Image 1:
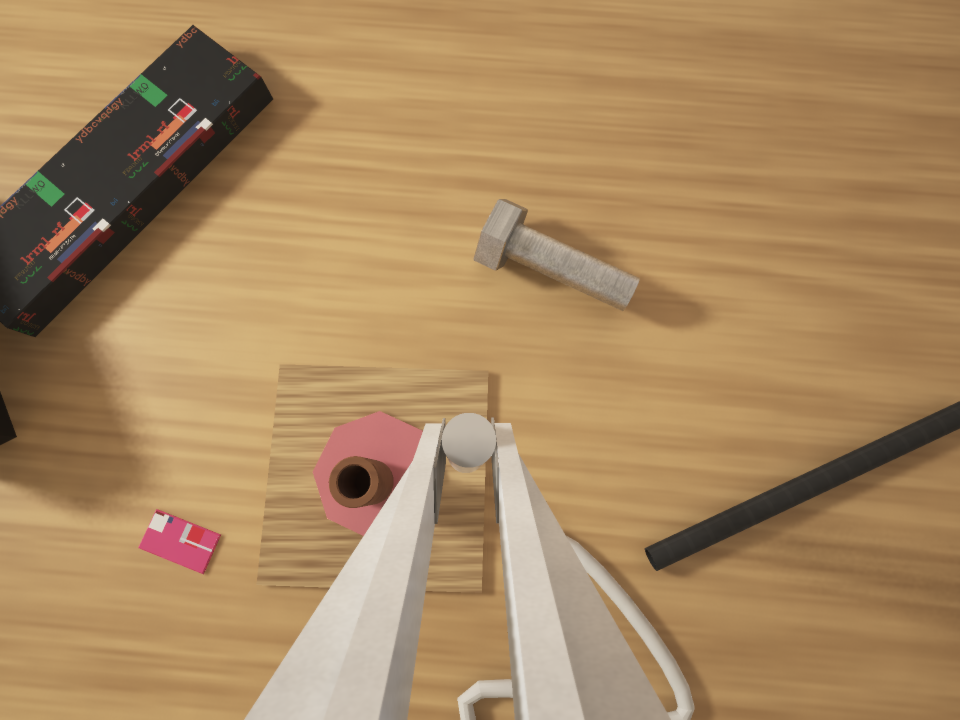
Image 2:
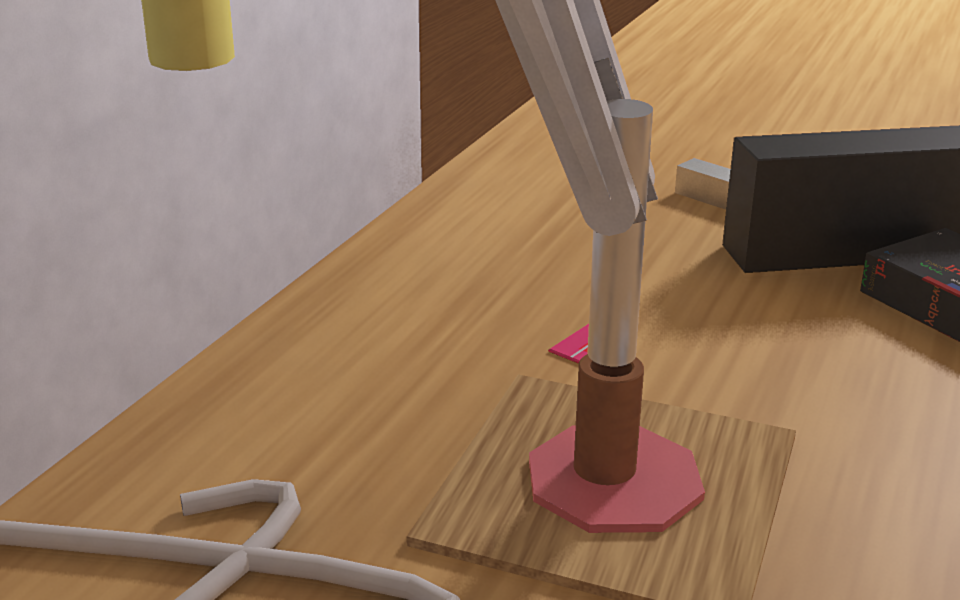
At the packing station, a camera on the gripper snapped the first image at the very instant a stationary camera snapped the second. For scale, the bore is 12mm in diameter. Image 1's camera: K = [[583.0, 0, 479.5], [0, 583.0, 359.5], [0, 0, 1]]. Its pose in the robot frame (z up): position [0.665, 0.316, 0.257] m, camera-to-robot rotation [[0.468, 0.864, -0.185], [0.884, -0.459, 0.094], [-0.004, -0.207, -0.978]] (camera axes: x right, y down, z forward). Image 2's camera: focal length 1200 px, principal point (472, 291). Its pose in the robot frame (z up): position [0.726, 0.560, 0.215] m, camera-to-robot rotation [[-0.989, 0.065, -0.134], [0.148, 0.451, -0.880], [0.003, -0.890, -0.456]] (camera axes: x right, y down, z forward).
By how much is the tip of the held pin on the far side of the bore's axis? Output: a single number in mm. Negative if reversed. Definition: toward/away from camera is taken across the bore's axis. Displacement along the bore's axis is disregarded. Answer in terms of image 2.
-42

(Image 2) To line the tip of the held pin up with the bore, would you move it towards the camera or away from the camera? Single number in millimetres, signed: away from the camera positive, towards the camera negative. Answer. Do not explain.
42

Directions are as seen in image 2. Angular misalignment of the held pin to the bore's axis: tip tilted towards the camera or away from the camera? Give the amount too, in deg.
2° away

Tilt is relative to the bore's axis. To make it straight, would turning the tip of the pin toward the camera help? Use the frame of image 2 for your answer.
Yes

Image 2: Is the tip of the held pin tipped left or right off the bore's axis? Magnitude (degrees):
0°

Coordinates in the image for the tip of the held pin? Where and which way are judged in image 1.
(466, 454)

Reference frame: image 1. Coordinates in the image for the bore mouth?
(353, 481)

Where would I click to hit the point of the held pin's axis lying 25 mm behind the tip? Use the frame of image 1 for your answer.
(467, 450)

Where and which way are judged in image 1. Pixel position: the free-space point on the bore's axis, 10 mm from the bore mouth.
(347, 481)

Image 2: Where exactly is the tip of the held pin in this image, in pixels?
(611, 353)

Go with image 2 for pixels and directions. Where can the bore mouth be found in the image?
(611, 365)

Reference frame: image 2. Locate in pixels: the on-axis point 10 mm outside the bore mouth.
(613, 334)

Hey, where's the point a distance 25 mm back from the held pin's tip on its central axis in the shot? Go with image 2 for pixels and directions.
(617, 261)

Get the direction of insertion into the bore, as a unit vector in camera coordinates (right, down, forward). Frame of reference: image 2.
[0.00, 0.89, 0.46]

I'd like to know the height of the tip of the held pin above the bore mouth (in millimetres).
28

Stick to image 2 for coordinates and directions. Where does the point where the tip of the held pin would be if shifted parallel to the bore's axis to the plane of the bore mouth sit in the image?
(605, 449)

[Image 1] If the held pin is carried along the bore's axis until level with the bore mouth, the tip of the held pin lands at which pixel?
(468, 458)

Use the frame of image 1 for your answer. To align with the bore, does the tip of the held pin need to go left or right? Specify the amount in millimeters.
42 mm left

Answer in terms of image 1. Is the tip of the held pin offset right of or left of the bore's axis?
right
